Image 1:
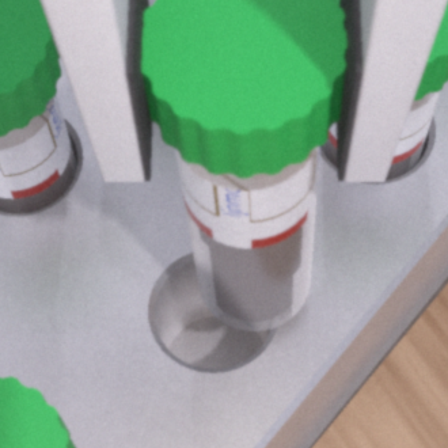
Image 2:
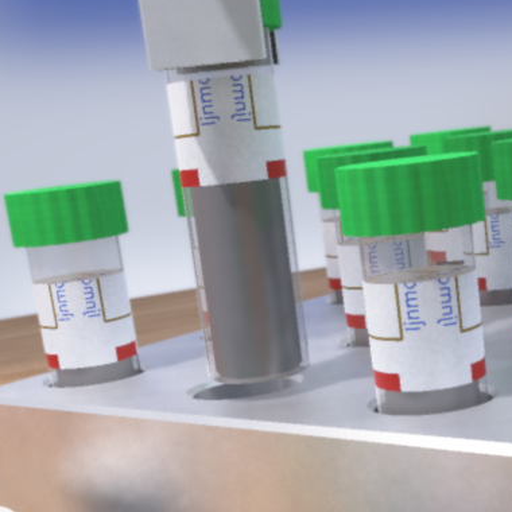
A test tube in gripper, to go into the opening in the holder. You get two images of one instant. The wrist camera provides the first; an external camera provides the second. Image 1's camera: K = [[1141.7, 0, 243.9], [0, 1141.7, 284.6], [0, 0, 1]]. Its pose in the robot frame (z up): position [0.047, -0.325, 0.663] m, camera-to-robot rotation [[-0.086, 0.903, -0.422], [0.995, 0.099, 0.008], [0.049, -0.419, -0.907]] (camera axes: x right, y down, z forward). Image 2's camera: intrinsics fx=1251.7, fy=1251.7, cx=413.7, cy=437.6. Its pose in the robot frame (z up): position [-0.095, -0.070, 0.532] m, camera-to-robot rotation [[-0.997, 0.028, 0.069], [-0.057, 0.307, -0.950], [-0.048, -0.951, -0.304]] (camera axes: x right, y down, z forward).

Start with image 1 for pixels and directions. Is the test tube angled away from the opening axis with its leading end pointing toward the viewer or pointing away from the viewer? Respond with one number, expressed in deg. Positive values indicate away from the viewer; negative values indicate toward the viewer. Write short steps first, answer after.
If it were straight, the test tube would be seen about 22° from end-on
It's seen about 22° from end-on
Its back end leans 22 - 22 = 0°
So: 0
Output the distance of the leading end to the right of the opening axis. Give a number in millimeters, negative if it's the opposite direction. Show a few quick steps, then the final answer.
Leading end at [254, 280], opening at [213, 309]
Gap along the axis ≈ 3.6 mm
Pushed straight in, it lands at [254, 287]
Its miss has a component of 40.9 px to the right
Scale that way ≈ 5.19 px/mm
Offset = 40.9 / 5.19 = 7.9 mm
So: 7.9
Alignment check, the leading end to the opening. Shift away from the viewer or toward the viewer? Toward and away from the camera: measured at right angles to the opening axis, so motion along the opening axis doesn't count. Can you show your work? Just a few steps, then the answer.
Image 1: leading end at [254, 280], opening at [213, 309]
Image 2: leading end at [260, 373], opening at [245, 385]
Let g be the gap along the axis, d the offset away from image 1's camera, and s the offset to the right in image 1
s ≈ 7.9 mm
In image 1 it looks 5.0 mm out along the axis: 0.34 g + 0.94 d - 0.05 s = 5.0
In image 2 it looks 1.9 mm out along the axis: 0.98 g - 0.02 d - 0.2 s = 1.9
Solving: g = 3.6 mm, d = 4.4 mm
So: Toward
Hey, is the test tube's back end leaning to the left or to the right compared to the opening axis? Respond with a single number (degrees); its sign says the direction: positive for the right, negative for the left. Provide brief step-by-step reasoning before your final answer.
Leading end at [254, 280]
50 mm back along its center line: [248, 155]
If it were straight, that would be at [257, 157]
The difference has a component of 8.6 px to the left
At about 6.68 px/mm, that's 8.6 / 6.68 = 1.3 mm
Its back end leans asin(1.3 / 50) = 1° that way, so its leading end points to the right
So: -1
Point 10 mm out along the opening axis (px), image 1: [212, 290]
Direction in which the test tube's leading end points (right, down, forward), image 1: [0.03, 0.37, 0.93]
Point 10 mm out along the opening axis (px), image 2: [238, 339]
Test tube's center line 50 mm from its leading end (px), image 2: [227, 129]
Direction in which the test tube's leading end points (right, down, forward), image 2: [0.10, 0.97, 0.23]
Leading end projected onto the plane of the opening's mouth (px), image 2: [262, 390]
